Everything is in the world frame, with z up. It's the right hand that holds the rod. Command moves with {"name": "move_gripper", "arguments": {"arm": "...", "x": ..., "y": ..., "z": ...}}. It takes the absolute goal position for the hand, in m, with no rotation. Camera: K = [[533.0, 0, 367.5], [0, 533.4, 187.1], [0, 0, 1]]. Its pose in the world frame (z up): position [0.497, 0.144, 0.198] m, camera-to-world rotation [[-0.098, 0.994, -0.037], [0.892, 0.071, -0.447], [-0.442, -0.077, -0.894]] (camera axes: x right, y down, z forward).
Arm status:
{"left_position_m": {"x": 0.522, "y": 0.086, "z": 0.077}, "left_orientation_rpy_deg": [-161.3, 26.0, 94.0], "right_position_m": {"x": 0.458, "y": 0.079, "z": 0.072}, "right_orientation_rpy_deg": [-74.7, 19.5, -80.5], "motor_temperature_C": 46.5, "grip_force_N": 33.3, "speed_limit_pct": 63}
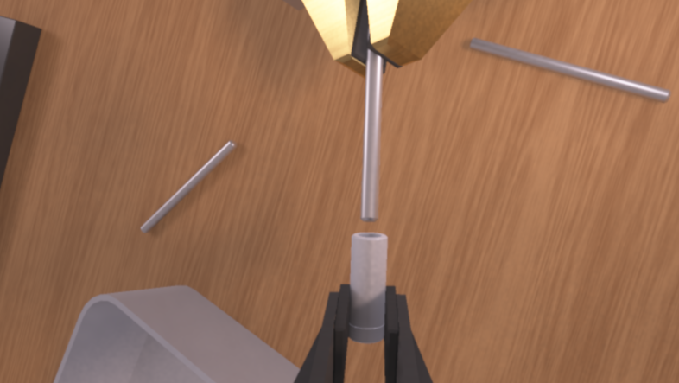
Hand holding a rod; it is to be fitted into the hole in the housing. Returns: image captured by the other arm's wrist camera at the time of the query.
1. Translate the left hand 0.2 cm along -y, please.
{"name": "move_gripper", "arguments": {"arm": "left", "x": 0.522, "y": 0.084, "z": 0.077}}
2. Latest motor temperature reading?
46.5 C
